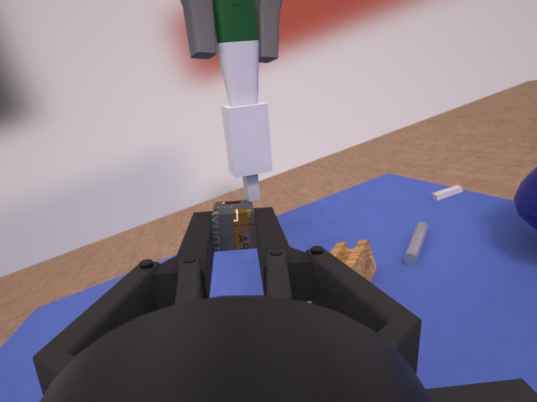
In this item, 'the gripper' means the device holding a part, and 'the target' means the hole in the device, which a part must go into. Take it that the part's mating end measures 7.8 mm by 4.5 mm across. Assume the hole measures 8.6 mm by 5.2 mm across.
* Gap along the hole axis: 0.001 m
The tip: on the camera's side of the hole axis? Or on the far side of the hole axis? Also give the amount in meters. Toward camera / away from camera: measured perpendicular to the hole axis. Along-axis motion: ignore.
Unclear from this view: probably between 0.008 m to the camera's side and 0.003 m to the far side. I'd look again from closer, or from another side.
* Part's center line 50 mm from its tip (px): (243, 101)
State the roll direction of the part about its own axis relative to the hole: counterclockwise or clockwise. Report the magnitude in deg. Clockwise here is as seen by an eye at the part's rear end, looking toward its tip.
Hard to tell from this view: somewhere between 5 degrees clockwise and 27 degrees counterclockwise. A closer look or another angle would help.
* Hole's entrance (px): (232, 202)
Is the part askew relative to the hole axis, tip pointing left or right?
Right
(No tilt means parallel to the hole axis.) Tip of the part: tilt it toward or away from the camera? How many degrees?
Toward, 9°
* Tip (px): (253, 199)
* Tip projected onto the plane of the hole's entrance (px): (253, 200)
